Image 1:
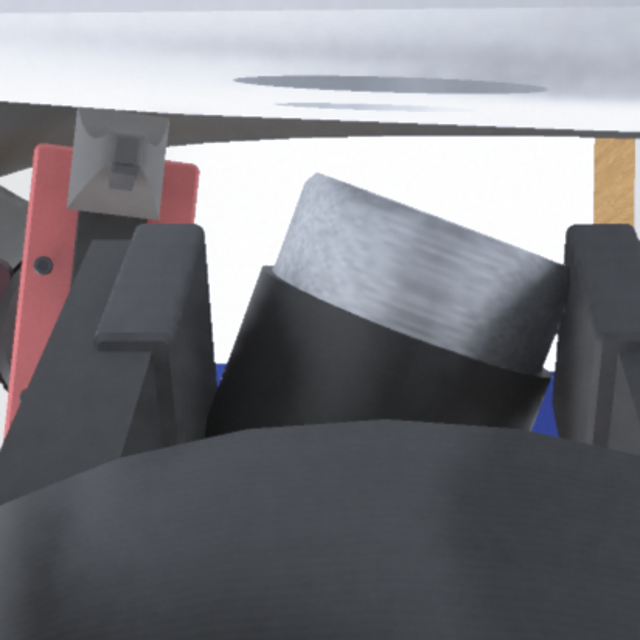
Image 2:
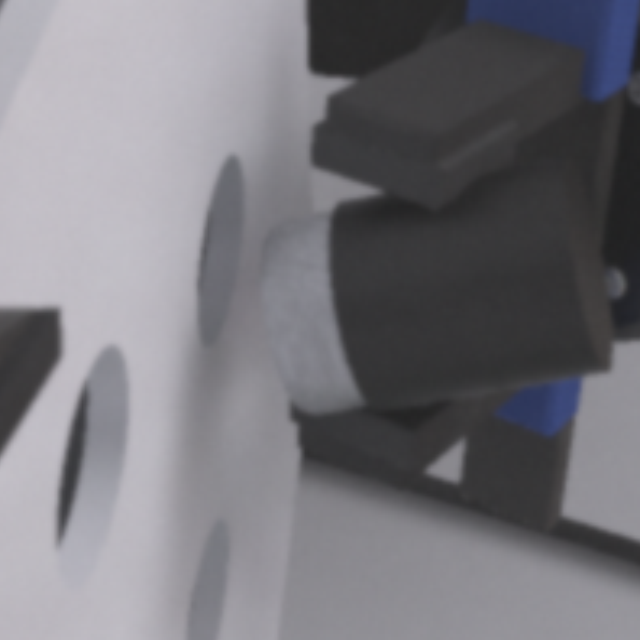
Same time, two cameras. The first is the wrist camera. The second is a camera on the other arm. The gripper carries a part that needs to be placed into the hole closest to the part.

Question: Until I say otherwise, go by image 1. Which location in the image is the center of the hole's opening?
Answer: (391, 85)
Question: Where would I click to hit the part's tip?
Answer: (444, 219)
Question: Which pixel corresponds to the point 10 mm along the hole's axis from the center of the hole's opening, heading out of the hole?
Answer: (387, 200)
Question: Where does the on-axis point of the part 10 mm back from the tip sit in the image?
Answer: (407, 318)
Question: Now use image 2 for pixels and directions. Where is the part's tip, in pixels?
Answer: (292, 318)
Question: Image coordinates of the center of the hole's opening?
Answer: (221, 250)
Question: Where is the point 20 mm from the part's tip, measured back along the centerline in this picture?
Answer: (430, 292)
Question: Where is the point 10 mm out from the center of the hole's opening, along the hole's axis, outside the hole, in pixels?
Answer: (290, 259)
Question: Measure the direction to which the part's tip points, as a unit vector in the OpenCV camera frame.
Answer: [-0.96, 0.19, 0.20]
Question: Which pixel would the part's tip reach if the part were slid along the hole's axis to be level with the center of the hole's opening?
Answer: (208, 307)
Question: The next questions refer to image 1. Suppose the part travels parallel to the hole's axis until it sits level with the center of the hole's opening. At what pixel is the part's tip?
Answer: (449, 91)
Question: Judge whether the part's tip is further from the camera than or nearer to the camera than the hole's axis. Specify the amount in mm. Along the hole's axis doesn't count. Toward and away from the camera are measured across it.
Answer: 6.9 mm further
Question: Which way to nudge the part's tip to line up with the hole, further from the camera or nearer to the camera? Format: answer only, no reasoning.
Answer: nearer
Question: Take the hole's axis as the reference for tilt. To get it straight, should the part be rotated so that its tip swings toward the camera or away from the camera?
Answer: Toward the camera
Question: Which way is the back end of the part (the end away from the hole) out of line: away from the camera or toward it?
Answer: Toward it
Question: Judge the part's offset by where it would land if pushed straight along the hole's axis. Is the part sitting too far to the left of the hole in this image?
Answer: No
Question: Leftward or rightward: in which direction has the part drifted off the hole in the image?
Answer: Rightward
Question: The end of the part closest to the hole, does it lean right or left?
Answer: It leans right.
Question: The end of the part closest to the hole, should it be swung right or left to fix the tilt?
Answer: It should be swung left.
